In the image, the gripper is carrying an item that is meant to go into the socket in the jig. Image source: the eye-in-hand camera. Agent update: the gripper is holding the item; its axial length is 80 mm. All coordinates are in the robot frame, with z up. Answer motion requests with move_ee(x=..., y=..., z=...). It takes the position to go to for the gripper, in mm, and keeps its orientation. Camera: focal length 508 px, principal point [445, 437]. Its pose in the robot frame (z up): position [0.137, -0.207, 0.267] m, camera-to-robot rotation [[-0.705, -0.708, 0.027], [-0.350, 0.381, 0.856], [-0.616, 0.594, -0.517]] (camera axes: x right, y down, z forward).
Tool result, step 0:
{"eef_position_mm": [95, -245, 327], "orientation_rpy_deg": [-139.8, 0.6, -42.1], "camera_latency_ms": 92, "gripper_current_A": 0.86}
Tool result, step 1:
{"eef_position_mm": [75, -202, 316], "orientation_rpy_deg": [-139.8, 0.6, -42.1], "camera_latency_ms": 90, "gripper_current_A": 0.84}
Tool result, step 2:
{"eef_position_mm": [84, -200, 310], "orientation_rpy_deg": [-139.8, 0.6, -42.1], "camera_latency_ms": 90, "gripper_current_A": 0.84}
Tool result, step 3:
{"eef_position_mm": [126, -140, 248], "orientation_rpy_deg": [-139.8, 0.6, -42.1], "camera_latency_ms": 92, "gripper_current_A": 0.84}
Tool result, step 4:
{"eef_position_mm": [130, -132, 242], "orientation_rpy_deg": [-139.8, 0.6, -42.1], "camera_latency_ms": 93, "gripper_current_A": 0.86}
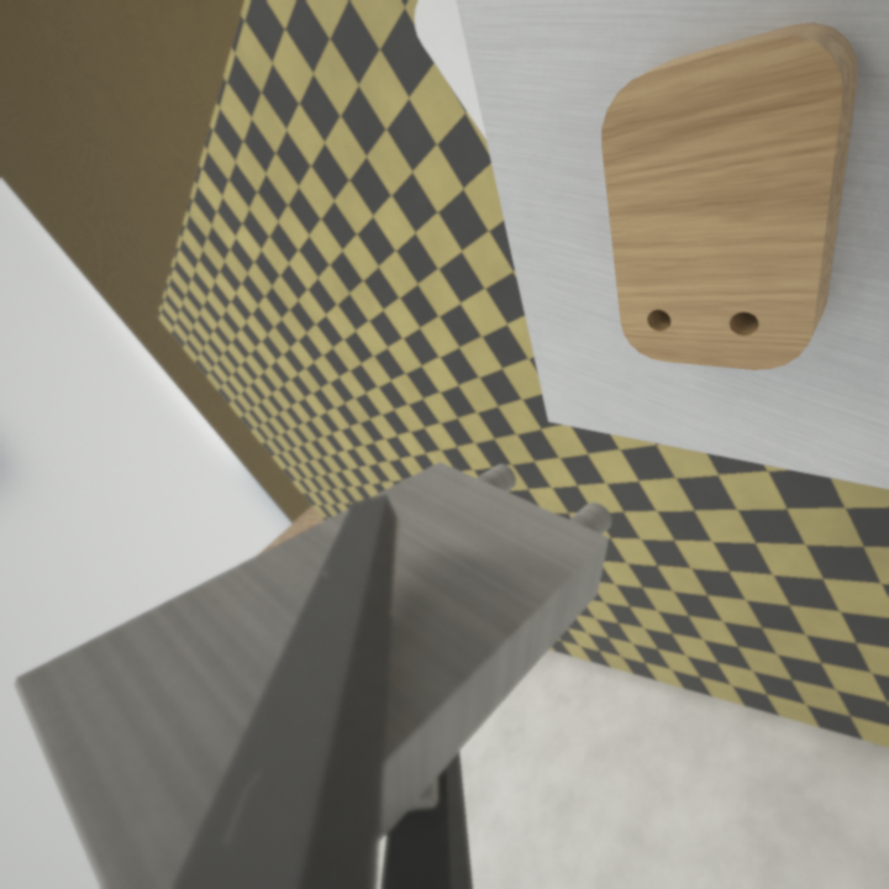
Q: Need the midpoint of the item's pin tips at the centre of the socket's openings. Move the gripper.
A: move_ee(x=128, y=-136, z=173)

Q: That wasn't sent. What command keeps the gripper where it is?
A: move_ee(x=130, y=-132, z=242)

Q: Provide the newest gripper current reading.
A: 0.86 A
